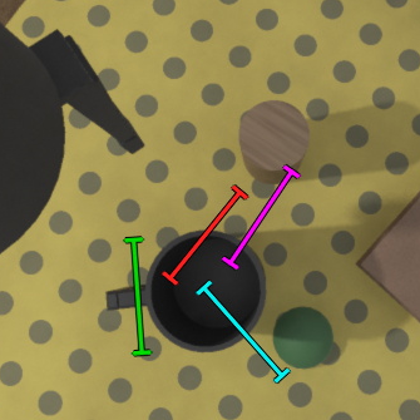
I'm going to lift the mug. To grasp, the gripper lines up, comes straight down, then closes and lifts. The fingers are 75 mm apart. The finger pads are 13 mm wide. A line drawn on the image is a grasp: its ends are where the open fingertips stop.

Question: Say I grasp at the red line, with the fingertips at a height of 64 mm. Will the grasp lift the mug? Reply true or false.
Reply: false
